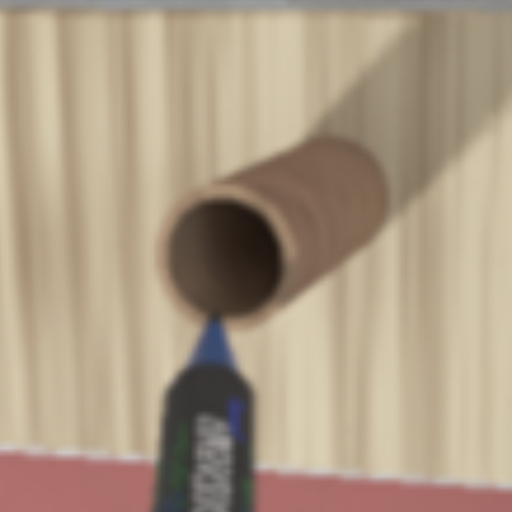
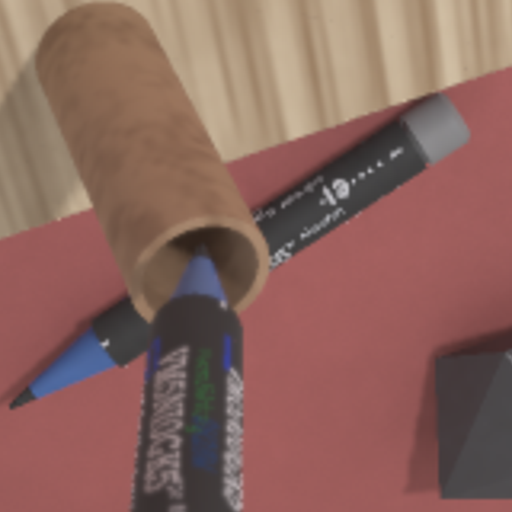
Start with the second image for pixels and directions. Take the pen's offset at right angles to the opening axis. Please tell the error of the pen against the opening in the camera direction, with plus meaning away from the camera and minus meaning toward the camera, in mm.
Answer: -5.5 mm
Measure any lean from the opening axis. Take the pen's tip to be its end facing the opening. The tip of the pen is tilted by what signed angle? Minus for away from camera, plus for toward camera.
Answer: -17.7°
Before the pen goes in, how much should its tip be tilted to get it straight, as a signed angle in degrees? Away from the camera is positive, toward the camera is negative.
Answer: -17.7°
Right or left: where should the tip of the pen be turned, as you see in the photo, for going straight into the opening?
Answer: left
